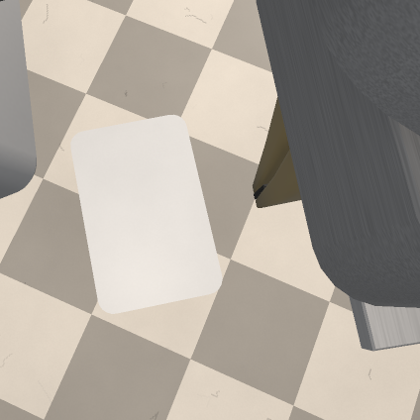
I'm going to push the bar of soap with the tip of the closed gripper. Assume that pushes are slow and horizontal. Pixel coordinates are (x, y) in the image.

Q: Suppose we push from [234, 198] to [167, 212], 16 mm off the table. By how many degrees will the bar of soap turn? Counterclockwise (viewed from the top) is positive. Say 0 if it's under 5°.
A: 0
